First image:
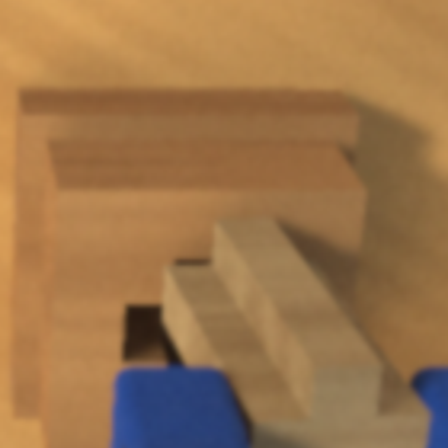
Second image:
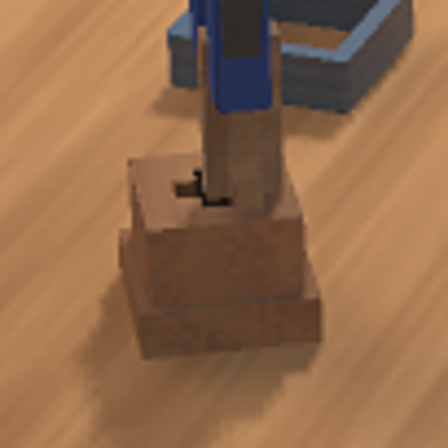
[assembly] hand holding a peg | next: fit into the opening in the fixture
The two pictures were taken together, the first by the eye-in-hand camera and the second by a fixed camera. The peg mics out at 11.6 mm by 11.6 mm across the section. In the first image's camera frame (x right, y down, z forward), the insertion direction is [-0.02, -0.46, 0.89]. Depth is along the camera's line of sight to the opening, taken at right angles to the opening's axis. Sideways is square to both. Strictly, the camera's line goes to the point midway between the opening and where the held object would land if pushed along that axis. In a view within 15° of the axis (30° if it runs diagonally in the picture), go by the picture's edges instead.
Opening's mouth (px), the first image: (201, 333)
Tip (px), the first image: (237, 289)
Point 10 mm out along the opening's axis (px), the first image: (220, 387)
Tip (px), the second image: (243, 188)
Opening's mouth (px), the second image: (215, 187)
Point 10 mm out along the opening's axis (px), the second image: (212, 128)
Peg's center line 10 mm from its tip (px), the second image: (241, 132)
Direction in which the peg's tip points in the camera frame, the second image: [-0.04, 0.81, 0.58]
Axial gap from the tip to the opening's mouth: 0.6 mm
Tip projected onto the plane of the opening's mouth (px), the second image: (243, 192)
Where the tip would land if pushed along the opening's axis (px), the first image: (236, 286)
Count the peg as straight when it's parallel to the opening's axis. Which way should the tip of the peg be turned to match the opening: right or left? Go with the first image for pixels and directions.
Right
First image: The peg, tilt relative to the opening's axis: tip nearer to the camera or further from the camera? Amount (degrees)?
2 deg nearer
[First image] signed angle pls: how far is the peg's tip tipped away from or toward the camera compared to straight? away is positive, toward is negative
-2°
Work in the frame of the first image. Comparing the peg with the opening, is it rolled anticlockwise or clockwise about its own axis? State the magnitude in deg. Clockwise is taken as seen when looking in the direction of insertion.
0 deg
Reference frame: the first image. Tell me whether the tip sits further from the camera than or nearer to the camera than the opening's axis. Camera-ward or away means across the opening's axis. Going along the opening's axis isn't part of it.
Nearer
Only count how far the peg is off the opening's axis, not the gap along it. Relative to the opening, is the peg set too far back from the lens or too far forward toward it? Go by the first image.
Too far forward toward the lens, 2.6 mm.
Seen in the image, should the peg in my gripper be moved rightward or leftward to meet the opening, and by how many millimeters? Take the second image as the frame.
Leftward, 4.2 mm
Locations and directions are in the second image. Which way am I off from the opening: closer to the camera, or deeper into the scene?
Closer to the camera.
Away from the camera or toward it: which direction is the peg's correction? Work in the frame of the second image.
Away from the camera.
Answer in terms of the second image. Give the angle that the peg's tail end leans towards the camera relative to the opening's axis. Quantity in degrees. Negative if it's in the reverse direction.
5
